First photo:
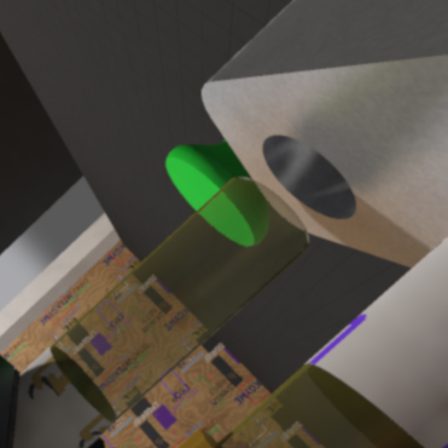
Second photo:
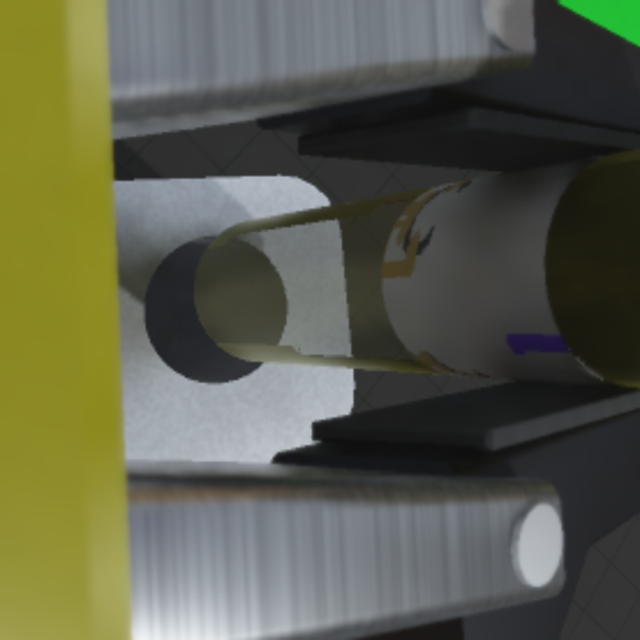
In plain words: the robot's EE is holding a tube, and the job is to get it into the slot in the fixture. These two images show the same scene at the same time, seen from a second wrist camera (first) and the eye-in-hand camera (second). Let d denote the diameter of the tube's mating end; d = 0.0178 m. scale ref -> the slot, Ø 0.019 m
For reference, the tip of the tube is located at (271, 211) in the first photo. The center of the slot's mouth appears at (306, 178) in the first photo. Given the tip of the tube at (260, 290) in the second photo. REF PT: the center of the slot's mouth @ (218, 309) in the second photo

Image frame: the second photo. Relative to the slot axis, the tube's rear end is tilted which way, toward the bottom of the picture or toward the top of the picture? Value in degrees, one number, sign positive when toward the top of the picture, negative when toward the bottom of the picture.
0

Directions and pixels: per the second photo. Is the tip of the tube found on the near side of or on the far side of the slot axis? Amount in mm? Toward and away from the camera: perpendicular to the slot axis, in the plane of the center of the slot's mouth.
Far side, 2.8 mm

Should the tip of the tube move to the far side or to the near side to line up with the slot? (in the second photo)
Near side
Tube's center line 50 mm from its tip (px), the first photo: (65, 399)
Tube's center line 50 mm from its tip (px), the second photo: (495, 276)
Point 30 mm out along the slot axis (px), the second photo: (325, 306)
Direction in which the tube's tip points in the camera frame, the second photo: [-0.63, 0.06, 0.77]
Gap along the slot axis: 6.8 mm
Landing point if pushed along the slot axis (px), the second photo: (239, 291)
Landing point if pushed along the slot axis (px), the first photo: (300, 184)
